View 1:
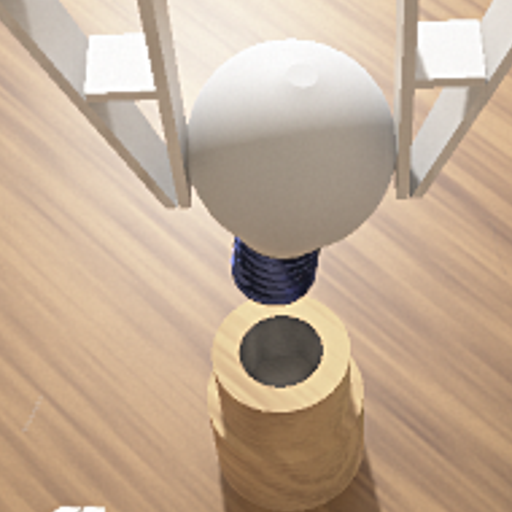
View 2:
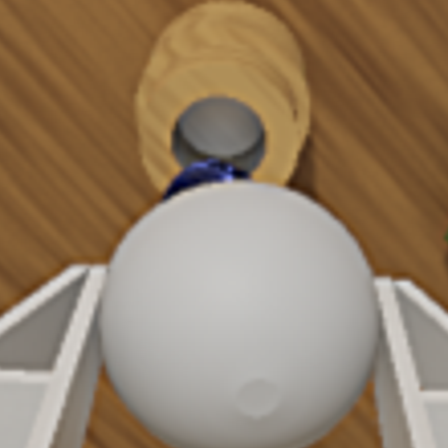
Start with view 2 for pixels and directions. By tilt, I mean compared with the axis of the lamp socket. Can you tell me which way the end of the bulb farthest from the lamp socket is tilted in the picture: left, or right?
Right
